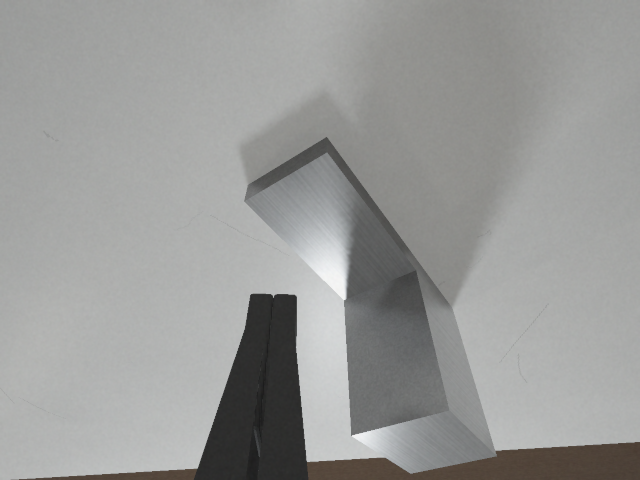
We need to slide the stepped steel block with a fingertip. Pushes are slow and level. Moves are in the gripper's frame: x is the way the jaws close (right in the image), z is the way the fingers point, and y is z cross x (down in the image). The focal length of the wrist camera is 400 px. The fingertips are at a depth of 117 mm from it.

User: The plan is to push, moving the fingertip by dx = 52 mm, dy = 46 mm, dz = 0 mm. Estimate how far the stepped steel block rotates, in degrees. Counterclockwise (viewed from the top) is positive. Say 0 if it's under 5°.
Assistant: 0
